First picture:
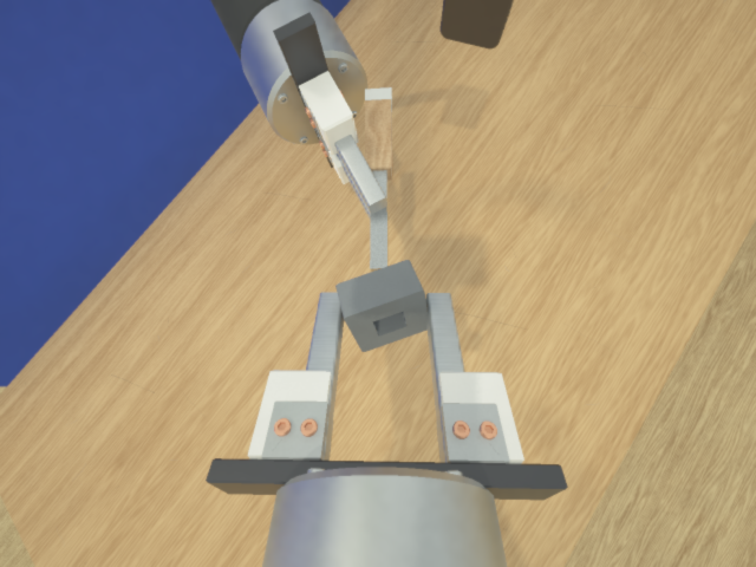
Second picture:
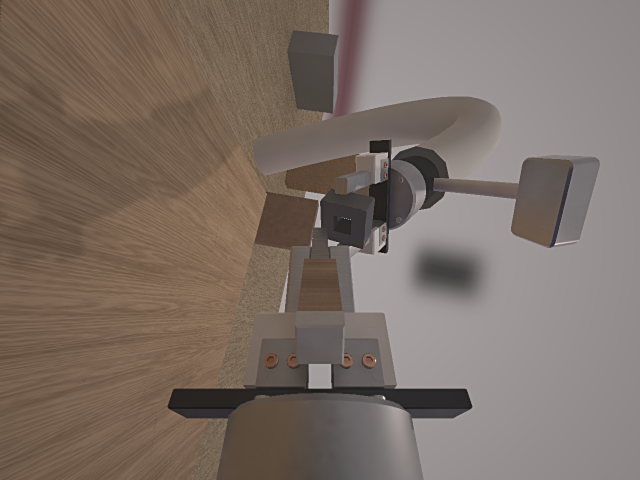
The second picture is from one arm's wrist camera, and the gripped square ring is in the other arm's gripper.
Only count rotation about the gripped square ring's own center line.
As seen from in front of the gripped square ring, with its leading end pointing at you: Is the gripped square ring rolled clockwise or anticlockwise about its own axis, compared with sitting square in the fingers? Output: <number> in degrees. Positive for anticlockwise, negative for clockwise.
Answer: -10

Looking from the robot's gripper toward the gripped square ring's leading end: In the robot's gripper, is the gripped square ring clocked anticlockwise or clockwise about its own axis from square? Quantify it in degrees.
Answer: 10 degrees anticlockwise

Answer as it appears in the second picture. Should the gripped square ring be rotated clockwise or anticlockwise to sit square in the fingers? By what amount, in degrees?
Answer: 10 degrees anticlockwise
